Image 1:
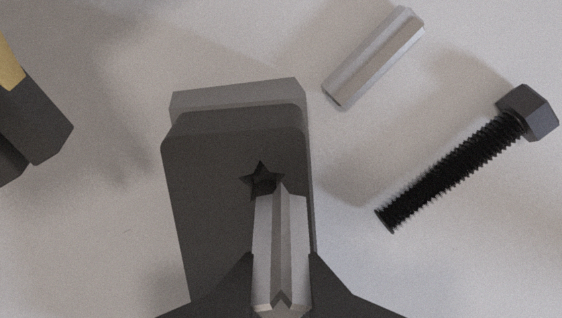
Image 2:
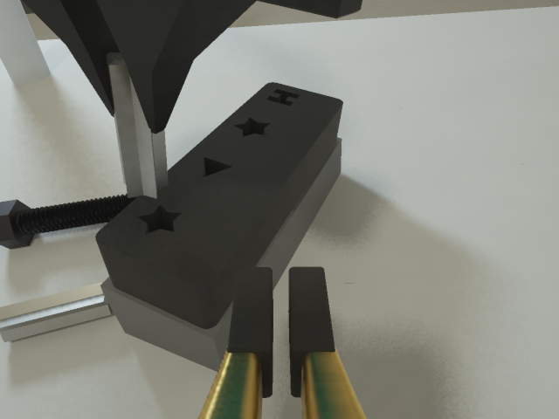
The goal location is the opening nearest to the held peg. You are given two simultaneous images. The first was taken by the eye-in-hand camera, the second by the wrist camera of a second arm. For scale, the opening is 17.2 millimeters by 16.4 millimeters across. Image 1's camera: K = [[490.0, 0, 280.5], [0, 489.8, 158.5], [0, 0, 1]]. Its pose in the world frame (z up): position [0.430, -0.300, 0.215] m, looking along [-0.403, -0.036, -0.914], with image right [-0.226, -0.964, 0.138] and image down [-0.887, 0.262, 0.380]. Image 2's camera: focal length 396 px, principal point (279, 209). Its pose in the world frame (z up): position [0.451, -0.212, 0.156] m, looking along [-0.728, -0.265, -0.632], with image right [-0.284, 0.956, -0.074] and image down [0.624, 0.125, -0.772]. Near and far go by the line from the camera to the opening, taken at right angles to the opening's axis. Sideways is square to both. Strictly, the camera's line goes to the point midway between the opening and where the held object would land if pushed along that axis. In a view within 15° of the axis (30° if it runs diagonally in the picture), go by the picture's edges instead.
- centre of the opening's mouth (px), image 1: (262, 182)
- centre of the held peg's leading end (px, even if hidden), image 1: (280, 201)
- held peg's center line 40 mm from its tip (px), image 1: (280, 288)
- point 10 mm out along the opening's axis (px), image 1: (261, 196)
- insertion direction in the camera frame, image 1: [0.01, -0.40, 0.92]
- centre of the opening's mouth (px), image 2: (160, 219)
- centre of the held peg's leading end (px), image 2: (145, 190)
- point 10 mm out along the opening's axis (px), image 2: (156, 200)
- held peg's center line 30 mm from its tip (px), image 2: (137, 116)
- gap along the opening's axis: 11 mm
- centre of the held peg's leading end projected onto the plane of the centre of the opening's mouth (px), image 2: (150, 211)
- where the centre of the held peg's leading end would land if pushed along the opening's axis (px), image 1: (281, 187)

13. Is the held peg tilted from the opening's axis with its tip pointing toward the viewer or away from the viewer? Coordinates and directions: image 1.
toward

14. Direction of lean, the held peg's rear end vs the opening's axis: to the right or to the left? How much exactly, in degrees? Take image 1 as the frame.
right, 1°

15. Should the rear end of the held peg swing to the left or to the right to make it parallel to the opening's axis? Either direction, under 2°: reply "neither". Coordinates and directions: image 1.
neither

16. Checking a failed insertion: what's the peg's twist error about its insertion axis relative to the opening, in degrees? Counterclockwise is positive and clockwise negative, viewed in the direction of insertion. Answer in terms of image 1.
-5°

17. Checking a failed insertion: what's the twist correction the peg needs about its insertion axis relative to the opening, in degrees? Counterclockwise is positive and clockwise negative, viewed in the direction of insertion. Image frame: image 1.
5°

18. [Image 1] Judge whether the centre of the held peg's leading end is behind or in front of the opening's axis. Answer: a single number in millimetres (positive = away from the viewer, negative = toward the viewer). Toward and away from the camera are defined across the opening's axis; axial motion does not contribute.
+1

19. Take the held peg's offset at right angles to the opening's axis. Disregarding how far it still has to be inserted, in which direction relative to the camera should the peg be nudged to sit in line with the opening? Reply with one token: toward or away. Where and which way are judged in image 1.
toward

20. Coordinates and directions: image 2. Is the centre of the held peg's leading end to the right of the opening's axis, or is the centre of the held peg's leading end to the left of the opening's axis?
left

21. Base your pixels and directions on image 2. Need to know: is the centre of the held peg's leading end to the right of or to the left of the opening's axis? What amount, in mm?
left, 3 mm

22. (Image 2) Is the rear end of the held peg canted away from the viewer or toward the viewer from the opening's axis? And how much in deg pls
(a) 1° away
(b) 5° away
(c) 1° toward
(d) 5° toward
b
